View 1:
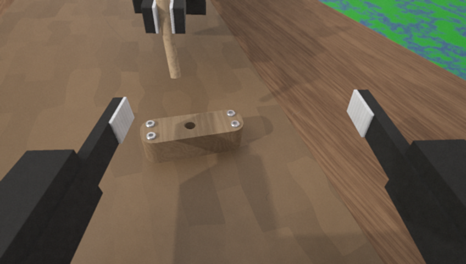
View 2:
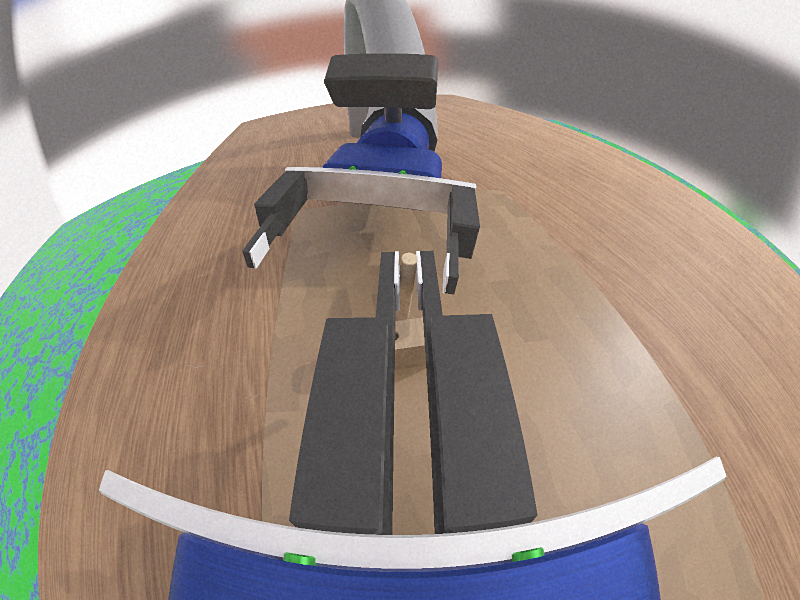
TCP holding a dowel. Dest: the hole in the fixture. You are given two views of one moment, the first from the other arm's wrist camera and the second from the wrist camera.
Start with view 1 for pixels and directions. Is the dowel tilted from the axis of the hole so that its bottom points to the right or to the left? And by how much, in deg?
Right, 4.4°

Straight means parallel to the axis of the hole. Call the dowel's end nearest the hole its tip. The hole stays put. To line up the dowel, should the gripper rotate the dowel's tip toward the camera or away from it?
Rotate the tip 14.2° away from the camera.

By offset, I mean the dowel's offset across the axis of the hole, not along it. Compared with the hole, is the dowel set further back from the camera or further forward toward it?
Further back

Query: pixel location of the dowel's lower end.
(176, 77)

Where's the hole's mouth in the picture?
(190, 124)

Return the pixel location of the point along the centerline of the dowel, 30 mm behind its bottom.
(163, 11)

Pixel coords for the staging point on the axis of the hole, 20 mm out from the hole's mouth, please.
(187, 95)

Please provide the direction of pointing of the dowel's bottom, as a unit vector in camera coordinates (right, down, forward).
[0.05, 0.84, 0.54]

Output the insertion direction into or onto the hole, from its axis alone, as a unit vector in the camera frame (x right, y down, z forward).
[-0.07, 0.69, 0.72]

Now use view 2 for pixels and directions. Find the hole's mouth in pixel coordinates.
(392, 335)

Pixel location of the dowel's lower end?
(402, 315)

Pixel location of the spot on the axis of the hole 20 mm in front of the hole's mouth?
(390, 305)

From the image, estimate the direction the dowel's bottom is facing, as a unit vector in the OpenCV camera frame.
[-0.05, 0.55, 0.83]

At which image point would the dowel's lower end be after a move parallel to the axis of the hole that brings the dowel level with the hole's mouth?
(404, 351)

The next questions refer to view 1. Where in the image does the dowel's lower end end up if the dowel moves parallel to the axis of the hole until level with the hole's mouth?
(180, 113)

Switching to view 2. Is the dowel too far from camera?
No

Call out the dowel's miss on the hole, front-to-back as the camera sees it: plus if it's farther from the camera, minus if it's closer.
-10.4 mm
